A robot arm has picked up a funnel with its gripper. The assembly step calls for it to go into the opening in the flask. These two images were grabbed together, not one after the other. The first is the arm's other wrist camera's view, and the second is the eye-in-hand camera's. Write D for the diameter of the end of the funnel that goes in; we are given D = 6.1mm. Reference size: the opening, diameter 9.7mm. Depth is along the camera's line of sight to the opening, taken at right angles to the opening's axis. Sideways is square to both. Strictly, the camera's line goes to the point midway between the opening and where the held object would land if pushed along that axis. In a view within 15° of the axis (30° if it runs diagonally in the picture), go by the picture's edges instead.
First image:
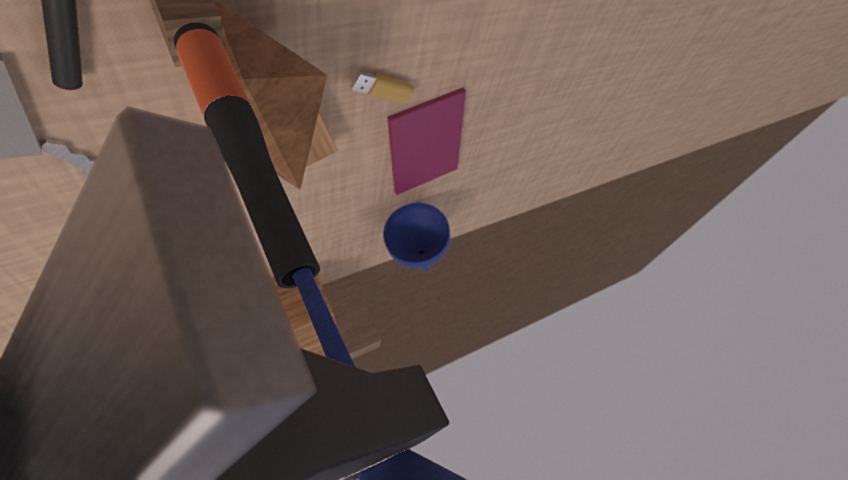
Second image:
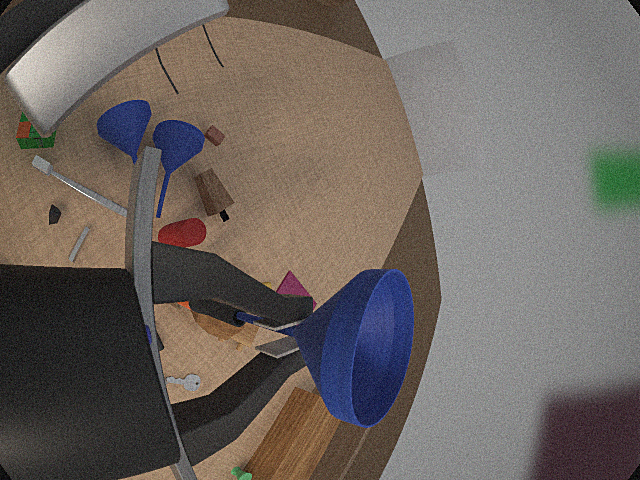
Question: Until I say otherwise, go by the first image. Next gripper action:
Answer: It's lined up and straight, so slide it straight in.
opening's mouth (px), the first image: (299, 275)
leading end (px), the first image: (301, 273)
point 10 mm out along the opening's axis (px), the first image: (312, 306)
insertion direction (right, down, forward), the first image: [-0.46, -0.79, 0.40]
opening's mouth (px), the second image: (239, 317)
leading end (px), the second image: (239, 315)
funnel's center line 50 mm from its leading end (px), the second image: (299, 332)
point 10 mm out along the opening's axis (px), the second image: (248, 320)
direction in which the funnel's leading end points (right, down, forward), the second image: [-0.80, 0.06, 0.60]
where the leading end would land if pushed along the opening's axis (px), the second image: (239, 315)
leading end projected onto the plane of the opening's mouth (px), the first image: (301, 273)

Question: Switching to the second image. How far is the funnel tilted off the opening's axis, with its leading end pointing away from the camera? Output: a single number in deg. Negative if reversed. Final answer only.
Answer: 0
